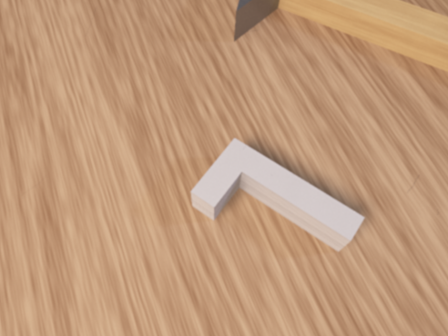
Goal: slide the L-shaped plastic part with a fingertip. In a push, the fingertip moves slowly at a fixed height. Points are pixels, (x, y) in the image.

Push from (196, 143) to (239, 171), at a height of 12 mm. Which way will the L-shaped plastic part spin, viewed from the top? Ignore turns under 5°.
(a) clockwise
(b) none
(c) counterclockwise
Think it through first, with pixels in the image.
In the image, it goes mostly right.
The center of mass is at (268, 192).
The push's line passes through the center of mass.
Pushing right, through the center of mass, slides it with almost no turn.
Answer: b
